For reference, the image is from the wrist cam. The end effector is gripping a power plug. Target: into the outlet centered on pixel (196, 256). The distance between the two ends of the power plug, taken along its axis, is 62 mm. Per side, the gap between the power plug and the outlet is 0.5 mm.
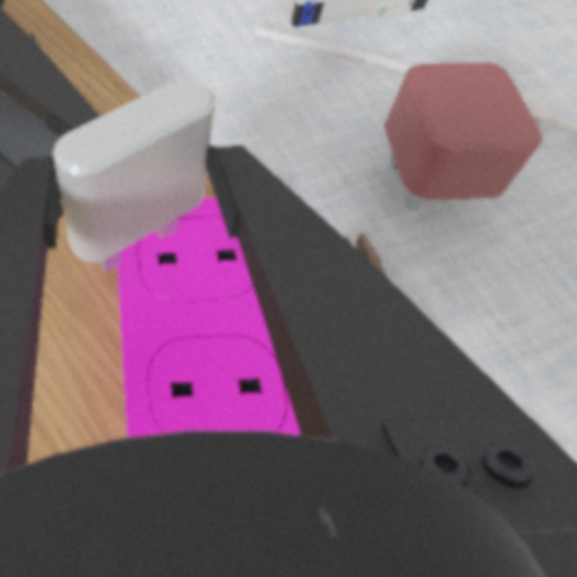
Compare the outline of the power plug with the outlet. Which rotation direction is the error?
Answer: Counterclockwise
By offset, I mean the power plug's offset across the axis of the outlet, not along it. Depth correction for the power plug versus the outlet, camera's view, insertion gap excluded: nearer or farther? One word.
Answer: farther
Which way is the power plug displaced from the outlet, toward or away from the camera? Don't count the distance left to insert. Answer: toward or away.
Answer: toward
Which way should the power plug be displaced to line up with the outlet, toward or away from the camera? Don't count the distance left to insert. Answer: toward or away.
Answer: away
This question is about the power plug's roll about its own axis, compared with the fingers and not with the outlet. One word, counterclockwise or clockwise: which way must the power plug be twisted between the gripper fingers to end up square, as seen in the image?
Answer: clockwise
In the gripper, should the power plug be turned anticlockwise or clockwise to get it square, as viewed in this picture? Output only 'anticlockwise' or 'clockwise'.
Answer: clockwise
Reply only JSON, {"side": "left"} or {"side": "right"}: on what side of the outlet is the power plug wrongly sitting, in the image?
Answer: {"side": "left"}
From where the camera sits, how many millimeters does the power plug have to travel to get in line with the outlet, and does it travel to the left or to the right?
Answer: 20.4 mm, to the right
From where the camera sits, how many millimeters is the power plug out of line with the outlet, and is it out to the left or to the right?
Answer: 20.4 mm, to the left
